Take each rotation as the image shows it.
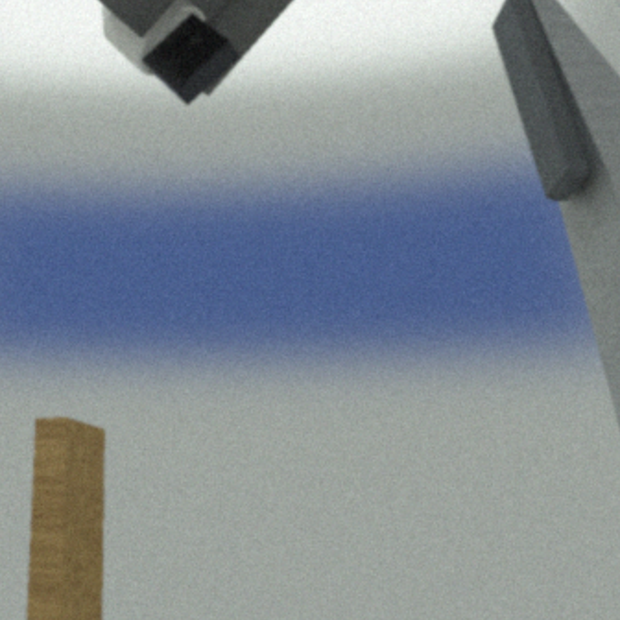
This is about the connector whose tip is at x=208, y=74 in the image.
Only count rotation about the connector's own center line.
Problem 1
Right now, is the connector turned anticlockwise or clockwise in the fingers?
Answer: clockwise
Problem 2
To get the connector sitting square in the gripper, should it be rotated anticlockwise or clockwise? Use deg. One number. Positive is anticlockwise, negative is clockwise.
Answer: 8
